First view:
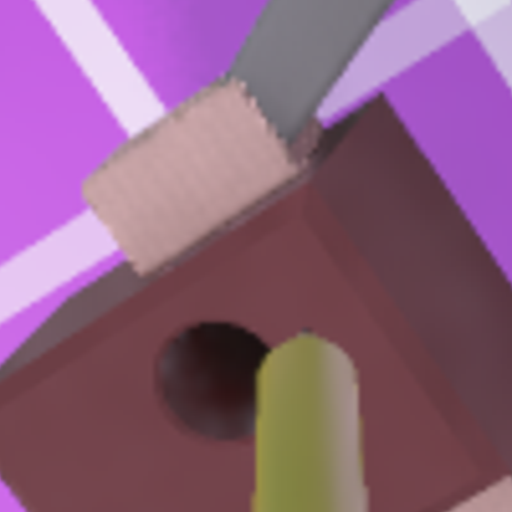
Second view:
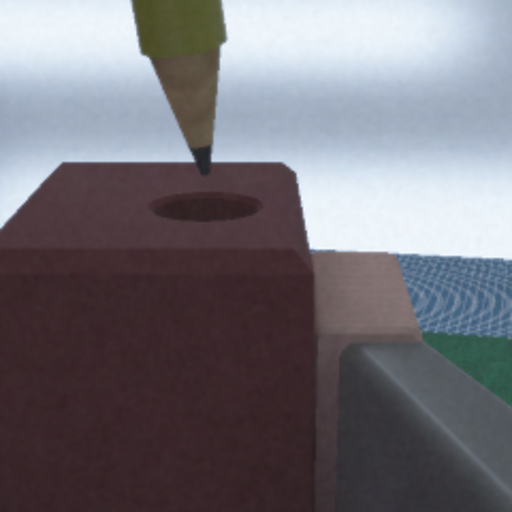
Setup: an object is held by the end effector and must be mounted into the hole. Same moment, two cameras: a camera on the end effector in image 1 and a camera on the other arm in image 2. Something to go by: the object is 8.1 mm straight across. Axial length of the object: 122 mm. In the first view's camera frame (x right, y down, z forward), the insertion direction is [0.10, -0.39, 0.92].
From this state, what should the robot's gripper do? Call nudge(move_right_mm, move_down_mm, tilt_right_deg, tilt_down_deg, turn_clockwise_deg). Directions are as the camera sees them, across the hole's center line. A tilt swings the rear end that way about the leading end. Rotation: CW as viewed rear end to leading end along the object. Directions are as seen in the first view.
nudge(-9.6, 7.0, -12, -2, 0)
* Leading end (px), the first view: [306, 333]
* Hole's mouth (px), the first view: [220, 383]
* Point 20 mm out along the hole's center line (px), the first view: [164, 459]
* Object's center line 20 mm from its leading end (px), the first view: [308, 415]
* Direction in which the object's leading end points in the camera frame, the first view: [-0.10, -0.42, 0.90]
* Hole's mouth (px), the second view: [205, 205]
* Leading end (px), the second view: [205, 174]
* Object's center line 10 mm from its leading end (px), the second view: [188, 74]
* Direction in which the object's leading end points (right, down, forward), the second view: [0.14, 0.94, 0.32]
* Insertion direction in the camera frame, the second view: [0.00, 0.98, 0.18]
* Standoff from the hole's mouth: 6.2 mm
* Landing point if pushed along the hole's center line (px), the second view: [206, 236]
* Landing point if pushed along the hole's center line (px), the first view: [320, 312]
